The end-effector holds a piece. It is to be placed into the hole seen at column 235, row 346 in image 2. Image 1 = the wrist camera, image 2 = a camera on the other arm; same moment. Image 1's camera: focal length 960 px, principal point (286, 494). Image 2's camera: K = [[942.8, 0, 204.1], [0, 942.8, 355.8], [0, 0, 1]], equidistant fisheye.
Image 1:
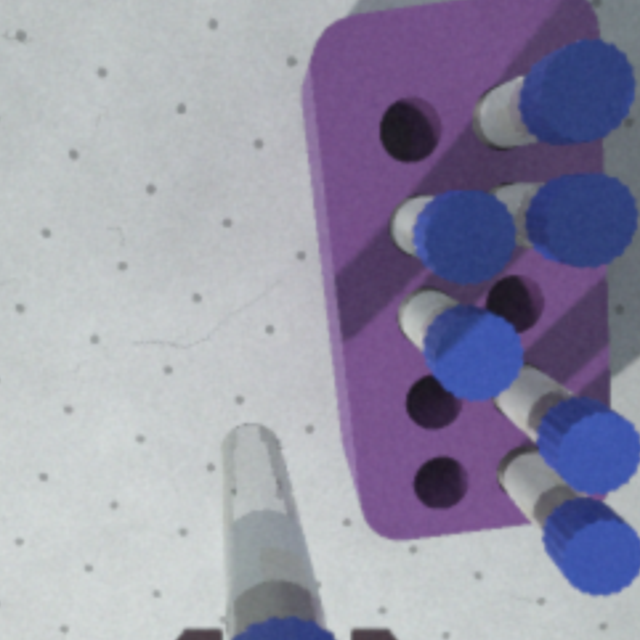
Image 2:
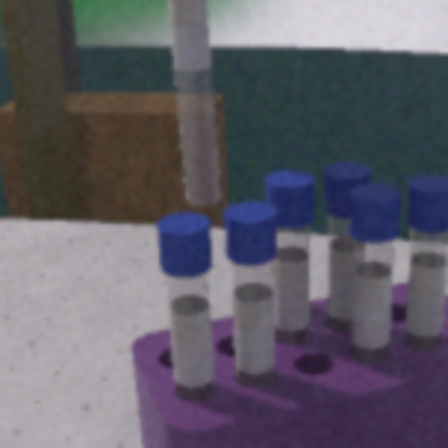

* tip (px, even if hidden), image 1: (250, 451)
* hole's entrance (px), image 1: (434, 402)
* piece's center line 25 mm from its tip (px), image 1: (257, 499)
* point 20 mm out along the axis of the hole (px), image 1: (452, 424)
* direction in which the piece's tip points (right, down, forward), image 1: [-0.08, -0.33, 0.94]
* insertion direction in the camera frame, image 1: [-0.02, -0.30, 0.95]
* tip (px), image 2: (203, 200)
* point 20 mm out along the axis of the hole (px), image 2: (233, 285)
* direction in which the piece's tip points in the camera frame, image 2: [0.07, 0.81, 0.58]
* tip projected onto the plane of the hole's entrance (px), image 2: (209, 289)
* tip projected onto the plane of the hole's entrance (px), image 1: (253, 411)
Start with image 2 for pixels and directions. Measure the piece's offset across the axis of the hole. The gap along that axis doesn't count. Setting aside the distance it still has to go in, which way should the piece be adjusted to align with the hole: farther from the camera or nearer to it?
Nearer
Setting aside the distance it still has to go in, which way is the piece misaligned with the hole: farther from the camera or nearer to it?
Farther
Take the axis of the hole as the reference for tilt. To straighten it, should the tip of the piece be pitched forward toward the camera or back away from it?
The tip should be pitched forward toward the camera.
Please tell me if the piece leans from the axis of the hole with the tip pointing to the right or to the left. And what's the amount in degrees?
1 deg right
